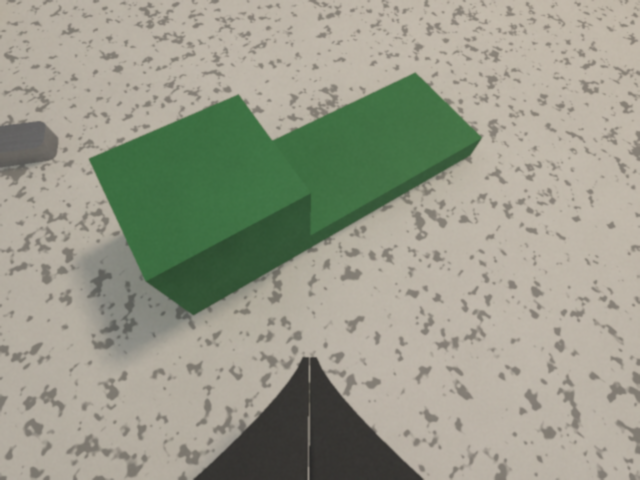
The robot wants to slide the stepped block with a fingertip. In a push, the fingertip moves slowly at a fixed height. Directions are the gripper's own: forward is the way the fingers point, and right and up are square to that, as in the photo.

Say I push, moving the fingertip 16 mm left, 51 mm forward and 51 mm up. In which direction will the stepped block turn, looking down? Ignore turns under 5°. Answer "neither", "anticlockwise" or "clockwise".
neither

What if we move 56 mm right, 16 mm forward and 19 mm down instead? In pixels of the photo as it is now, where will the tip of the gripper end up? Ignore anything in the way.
(459, 375)

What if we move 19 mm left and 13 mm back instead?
(241, 396)

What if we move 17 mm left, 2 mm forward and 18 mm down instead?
(256, 402)

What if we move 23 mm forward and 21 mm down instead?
(309, 366)

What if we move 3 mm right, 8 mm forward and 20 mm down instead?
(316, 393)

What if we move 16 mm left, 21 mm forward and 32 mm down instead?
(269, 390)
